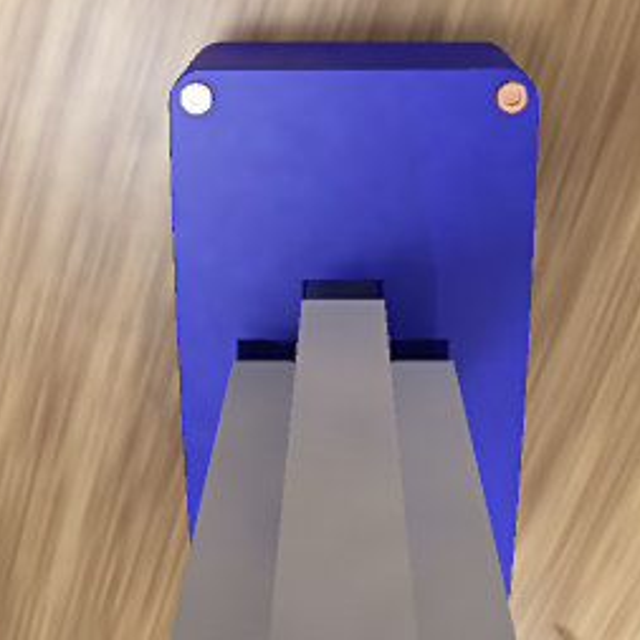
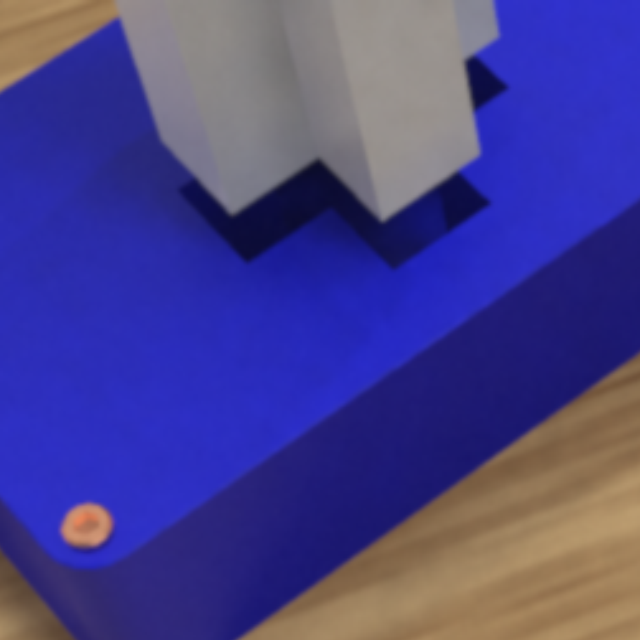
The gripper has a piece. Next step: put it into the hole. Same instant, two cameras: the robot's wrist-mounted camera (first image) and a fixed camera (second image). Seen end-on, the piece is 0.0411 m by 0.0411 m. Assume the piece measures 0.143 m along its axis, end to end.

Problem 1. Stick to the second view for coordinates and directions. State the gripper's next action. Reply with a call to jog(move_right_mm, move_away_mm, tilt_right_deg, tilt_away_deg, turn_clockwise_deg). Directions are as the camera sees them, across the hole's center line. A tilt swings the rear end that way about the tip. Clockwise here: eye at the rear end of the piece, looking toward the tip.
jog(0.0, 0.0, 0, 0, 0)

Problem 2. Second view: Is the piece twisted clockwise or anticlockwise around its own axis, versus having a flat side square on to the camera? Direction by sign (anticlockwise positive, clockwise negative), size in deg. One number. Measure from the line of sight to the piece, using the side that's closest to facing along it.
25
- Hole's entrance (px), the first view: [342, 374]
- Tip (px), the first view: [343, 393]
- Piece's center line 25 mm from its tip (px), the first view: [343, 460]
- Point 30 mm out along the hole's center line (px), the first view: [343, 450]
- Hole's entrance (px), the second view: [344, 138]
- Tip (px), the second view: [333, 94]
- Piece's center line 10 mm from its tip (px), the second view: [320, 41]
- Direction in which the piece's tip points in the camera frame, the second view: [0.05, 0.48, 0.87]
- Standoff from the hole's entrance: 8.6 mm
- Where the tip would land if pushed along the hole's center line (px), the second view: [343, 138]
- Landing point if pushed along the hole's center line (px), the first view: [342, 374]
